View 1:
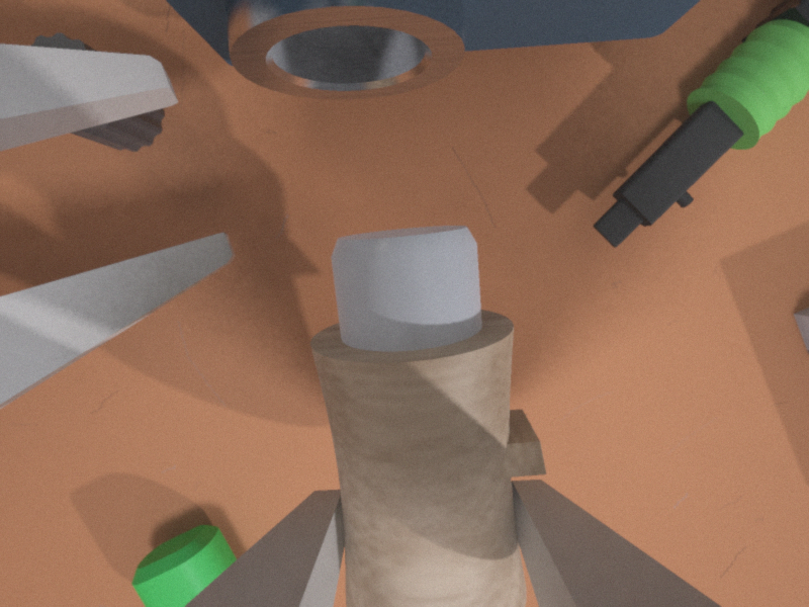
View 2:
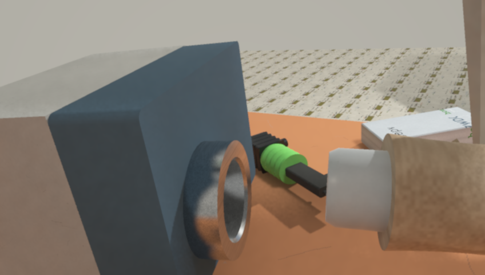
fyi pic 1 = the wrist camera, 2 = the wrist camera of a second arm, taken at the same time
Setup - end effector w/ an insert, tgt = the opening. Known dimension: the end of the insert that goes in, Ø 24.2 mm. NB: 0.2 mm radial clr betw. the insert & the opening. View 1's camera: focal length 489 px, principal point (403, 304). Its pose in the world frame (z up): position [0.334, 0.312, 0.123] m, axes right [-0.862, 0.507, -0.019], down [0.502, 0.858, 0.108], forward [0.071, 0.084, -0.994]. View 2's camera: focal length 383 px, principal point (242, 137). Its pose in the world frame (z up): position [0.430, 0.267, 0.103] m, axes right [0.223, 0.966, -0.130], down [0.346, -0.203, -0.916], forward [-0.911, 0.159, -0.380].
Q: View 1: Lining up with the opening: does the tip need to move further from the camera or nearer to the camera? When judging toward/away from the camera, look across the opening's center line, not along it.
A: Further
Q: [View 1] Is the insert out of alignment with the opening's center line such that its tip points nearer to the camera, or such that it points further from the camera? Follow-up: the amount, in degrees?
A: Nearer, 6°
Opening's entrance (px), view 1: (350, 63)
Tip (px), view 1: (402, 232)
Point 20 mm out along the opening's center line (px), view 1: (359, 189)
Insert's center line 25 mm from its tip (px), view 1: (415, 375)
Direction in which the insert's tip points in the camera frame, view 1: [-0.09, -0.97, -0.20]
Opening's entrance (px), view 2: (236, 199)
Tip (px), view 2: (327, 186)
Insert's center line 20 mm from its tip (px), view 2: (396, 191)
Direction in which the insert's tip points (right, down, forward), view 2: [-0.98, -0.06, 0.21]
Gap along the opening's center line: 27 mm
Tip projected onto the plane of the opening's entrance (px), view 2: (241, 185)
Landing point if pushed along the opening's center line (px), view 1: (391, 58)
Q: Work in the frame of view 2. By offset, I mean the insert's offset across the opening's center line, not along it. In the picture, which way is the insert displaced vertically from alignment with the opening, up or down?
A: Up
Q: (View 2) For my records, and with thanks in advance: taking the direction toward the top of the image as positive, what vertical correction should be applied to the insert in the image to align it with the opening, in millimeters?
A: -4 mm
